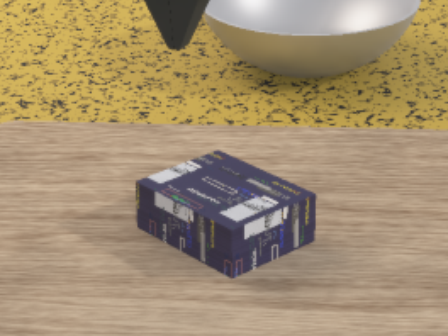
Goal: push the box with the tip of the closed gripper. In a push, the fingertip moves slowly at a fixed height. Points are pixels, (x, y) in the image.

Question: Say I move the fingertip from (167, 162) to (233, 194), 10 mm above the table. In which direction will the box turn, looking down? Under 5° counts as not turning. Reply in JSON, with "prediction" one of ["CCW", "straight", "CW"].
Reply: {"prediction": "CW"}
